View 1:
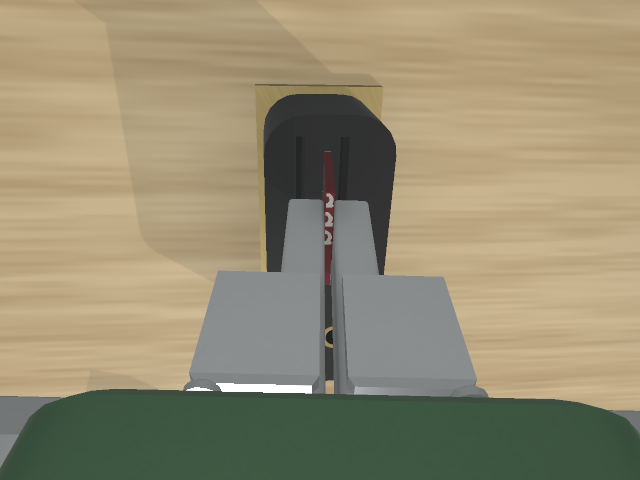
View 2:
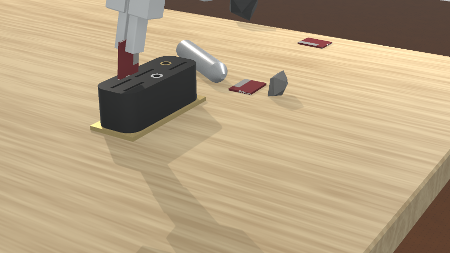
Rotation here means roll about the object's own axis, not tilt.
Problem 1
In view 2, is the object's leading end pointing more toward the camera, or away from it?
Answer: away
